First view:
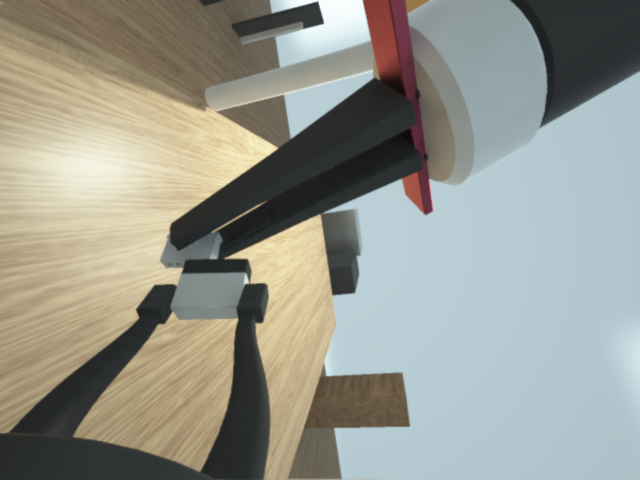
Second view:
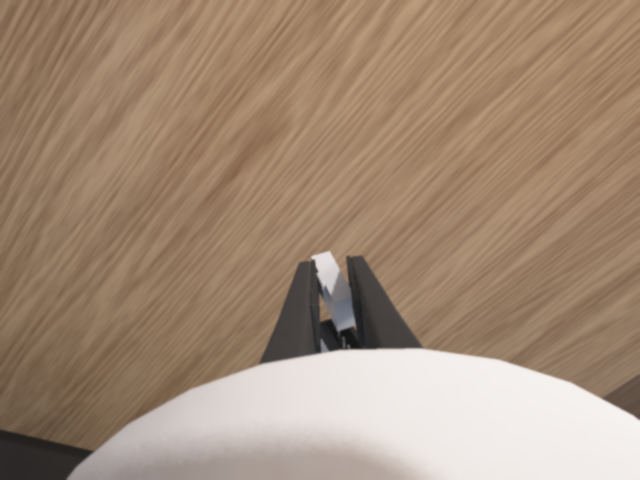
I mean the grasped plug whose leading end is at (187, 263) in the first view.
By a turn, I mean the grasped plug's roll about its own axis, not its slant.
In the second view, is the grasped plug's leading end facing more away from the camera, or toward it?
Away

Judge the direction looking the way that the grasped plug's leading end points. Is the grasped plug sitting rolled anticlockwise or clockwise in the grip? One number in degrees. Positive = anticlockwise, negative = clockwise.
15

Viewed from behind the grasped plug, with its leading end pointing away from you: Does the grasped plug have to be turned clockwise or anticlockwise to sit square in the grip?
Clockwise
